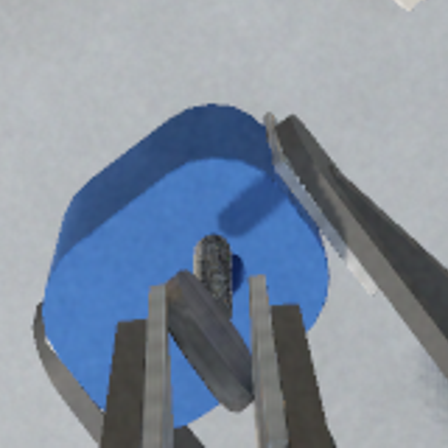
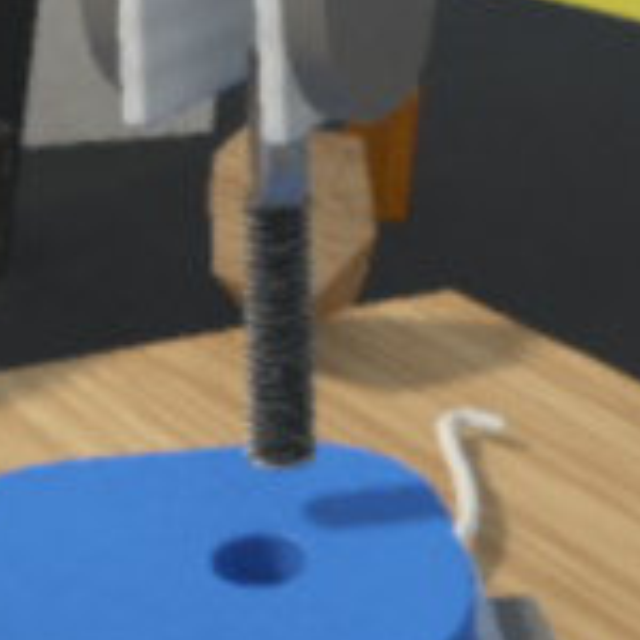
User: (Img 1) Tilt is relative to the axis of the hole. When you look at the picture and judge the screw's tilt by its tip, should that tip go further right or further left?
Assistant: The tip should go further left.

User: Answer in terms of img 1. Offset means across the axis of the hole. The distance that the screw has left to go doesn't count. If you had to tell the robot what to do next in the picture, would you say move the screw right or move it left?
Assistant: I'd say move it right.

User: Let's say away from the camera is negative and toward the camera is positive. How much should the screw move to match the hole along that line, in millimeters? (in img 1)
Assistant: -4 mm

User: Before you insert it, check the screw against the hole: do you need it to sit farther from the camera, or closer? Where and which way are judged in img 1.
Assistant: Farther

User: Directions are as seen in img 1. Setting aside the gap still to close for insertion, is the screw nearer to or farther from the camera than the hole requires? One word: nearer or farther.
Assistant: nearer

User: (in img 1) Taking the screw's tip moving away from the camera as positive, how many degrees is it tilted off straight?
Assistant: 6°
